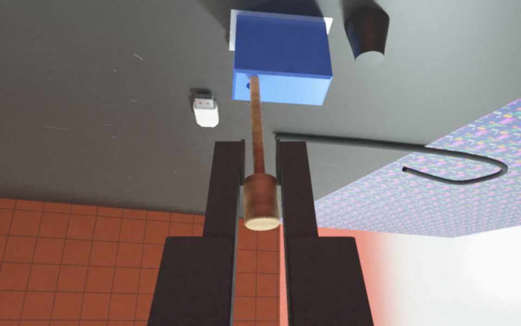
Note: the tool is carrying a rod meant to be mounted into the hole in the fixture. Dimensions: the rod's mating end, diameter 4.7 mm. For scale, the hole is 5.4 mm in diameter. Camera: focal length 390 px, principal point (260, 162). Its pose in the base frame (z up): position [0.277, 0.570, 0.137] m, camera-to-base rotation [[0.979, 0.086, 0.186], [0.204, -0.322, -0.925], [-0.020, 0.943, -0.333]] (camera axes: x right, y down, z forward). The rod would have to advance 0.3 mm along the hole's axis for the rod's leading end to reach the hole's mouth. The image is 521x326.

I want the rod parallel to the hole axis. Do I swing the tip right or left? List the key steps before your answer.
Tip at (254, 79)
50 mm back along its center line: (259, 173)
If it were straight, that would be at (253, 172)
The difference has a component of 6.4 px right
At about 2.48 px/mm, that's 6.4 / 2.48 = 2.6 mm
Its rear end leans asin(2.6 / 50) = 3° that way, so its tip points left
Answer: Right
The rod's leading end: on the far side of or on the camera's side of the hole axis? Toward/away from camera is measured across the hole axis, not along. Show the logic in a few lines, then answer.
Tip at (254, 79), hole at (251, 85)
Gap along the axis ≈ 0.3 mm
Pushed straight in, it lands at (254, 79)
Its miss has a component of 6.8 px towards the camera
Scale that way ≈ 1.45 px/mm
Offset = 6.8 / 1.45 = 4.7 mm
Answer: Camera's side
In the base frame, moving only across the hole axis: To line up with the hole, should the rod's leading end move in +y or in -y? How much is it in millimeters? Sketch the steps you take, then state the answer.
Move right ≈ -1.2 mm, along [0.98, 0.18, -0.02]
Move away from the camera ≈ 4.7 mm, along [0.18, -0.96, 0.19]
y: -1.2 × 0.18 + 4.7 × -0.96 = -4.7 mm
Answer: 4.7 mm -y
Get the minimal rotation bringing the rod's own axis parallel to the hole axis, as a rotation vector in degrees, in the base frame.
[0, -3, 1]
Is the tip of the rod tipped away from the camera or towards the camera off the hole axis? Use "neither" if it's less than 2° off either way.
neither
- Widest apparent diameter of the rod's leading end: 10 px
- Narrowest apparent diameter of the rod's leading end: 7 px
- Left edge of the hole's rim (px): (246, 85)
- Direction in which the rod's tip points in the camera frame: [-0.05, -0.87, 0.49]
